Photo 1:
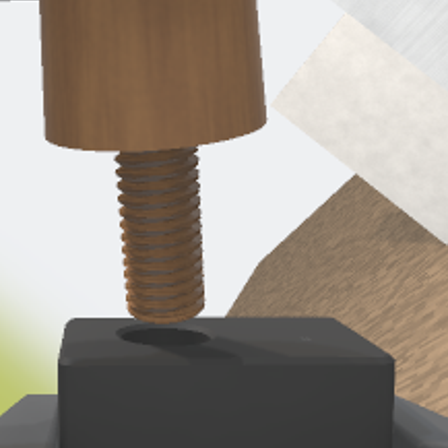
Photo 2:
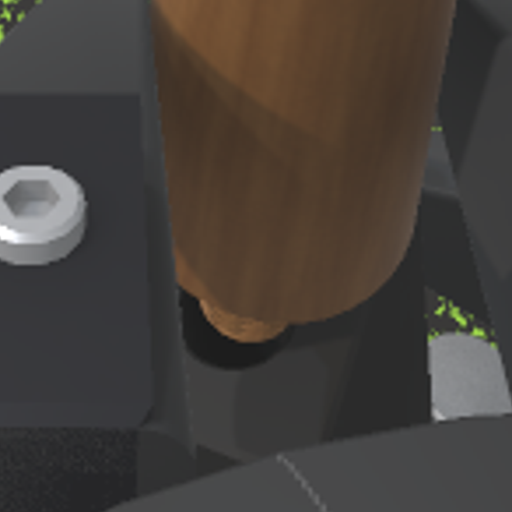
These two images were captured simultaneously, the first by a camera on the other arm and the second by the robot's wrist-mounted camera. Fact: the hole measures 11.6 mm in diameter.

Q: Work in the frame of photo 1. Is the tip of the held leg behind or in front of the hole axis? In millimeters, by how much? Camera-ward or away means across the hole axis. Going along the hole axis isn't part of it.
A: in front, 1.9 mm

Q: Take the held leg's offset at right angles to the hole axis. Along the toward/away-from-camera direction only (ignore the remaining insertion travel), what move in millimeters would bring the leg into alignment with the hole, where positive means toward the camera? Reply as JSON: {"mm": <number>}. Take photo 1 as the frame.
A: {"mm": -1.9}

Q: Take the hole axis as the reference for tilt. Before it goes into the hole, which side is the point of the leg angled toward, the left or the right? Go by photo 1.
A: It's angled toward the right.

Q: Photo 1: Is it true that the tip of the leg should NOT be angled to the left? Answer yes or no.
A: no

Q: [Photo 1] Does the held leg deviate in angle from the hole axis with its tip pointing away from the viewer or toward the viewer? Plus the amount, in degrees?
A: away, 14°
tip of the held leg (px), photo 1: (165, 307)
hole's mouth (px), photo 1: (165, 333)
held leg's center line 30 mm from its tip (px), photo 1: (150, 59)
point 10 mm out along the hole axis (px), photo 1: (166, 255)
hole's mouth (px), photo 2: (233, 308)
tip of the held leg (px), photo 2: (246, 292)
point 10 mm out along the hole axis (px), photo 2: (221, 244)
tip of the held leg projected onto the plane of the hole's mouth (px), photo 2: (251, 315)
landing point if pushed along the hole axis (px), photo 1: (165, 337)
